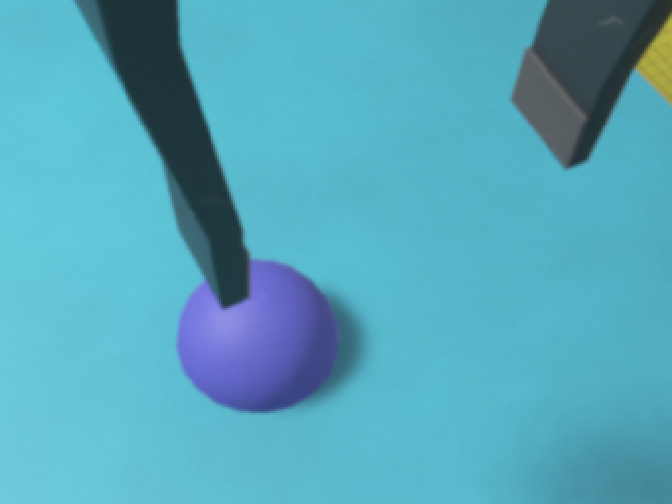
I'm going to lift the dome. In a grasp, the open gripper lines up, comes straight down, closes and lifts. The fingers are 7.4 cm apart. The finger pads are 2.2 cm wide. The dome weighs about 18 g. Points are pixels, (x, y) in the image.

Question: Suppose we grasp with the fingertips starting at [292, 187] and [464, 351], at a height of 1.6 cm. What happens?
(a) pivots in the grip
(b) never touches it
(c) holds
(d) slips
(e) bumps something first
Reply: b
